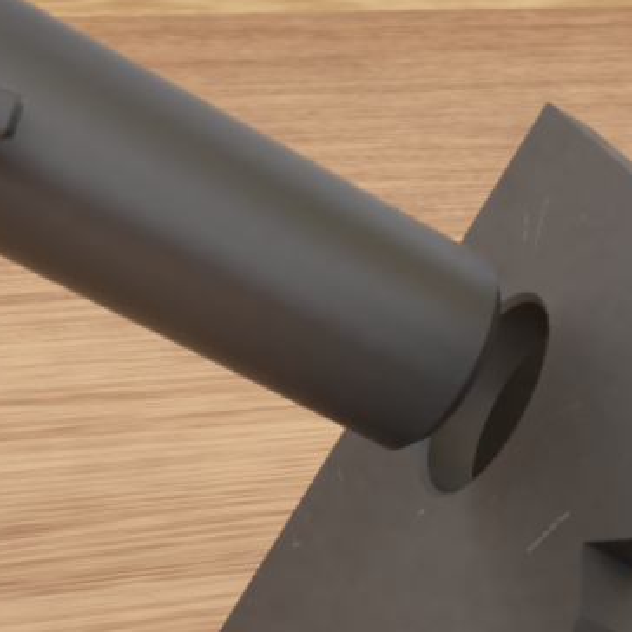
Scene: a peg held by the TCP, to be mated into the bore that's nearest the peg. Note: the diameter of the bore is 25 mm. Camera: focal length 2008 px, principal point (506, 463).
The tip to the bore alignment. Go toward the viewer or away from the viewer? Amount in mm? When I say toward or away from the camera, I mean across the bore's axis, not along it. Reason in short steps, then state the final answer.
Tip at (447, 359), bore at (481, 393)
Gap along the axis ≈ 8.1 mm
Pushed straight in, it lands at (504, 389)
Its miss has a component of 18.8 px toward the viewer
Scale that way ≈ 3.41 px/mm
Offset = 18.8 / 3.41 = 5.5 mm
=> away, 5.5 mm
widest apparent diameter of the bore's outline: 212 px
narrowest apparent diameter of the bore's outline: 83 px
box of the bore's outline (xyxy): [421, 298, 544, 490]
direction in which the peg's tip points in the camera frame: [0.81, 0.41, 0.42]
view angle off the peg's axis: 68°
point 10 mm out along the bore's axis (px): (410, 356)
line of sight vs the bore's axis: 67°
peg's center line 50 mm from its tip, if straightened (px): (48, 148)
